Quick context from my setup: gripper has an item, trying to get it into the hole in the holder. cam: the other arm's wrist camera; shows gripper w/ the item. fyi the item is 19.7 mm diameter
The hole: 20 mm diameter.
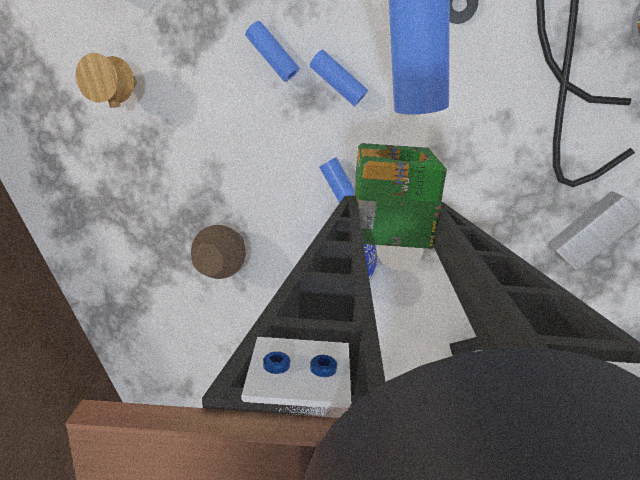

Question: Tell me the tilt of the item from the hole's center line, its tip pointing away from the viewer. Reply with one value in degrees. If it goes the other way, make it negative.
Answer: +6
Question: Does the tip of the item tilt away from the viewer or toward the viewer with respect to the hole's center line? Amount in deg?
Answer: Away, 6°
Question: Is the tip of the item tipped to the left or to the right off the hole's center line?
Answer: Right
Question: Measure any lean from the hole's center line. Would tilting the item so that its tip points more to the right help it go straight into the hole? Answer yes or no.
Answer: no
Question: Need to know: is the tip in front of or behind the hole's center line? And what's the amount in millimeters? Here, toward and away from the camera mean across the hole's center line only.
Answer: Behind, 2.0 mm
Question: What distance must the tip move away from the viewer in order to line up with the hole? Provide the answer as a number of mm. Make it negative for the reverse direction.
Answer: -2.0
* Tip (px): (421, 107)
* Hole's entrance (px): (402, 154)
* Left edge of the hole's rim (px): (376, 152)
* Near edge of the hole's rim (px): (401, 160)
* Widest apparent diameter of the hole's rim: 54 px
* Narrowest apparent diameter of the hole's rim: 11 px
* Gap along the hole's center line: 17.5 mm
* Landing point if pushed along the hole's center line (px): (414, 155)
